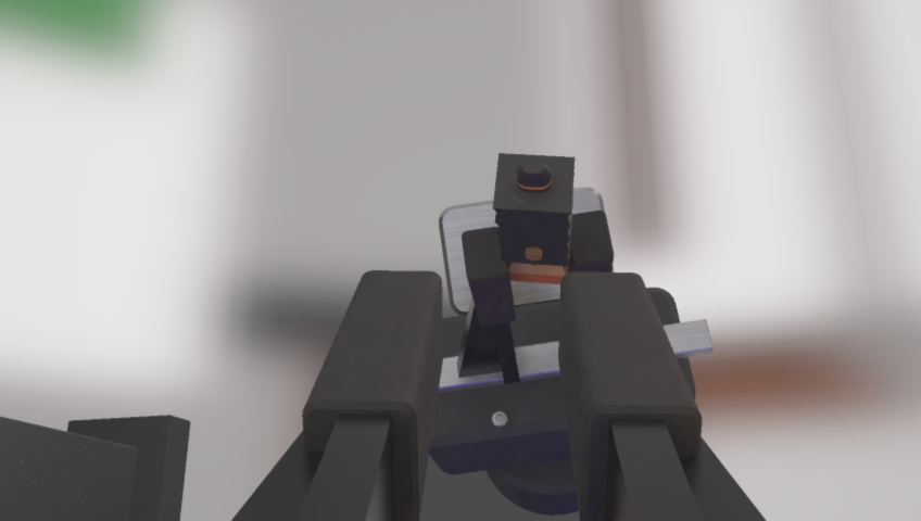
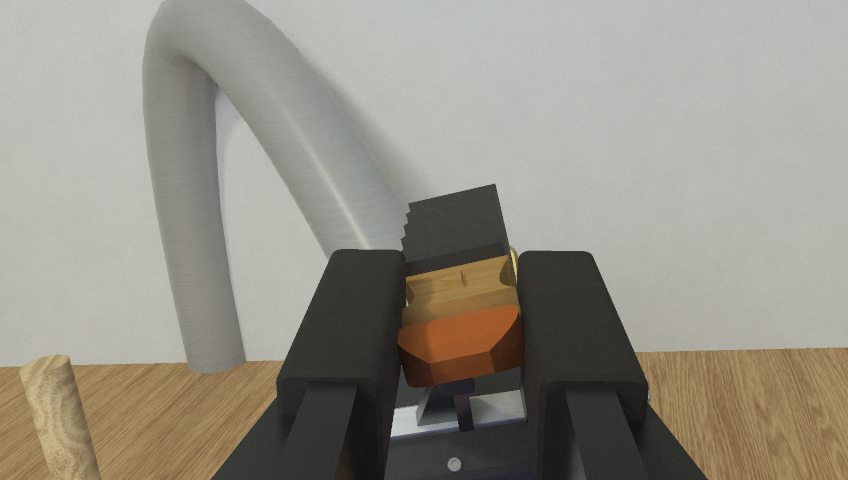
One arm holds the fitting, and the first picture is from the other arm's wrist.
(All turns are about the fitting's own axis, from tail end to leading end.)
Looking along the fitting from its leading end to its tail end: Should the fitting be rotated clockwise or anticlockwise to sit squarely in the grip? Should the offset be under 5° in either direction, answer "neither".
Anticlockwise
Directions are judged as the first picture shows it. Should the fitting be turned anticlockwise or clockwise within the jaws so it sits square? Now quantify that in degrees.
Anticlockwise, 13°
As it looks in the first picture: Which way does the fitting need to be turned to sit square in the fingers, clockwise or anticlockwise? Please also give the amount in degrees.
Anticlockwise, 13°
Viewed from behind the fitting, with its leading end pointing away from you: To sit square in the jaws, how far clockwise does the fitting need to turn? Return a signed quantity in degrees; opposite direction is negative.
+13
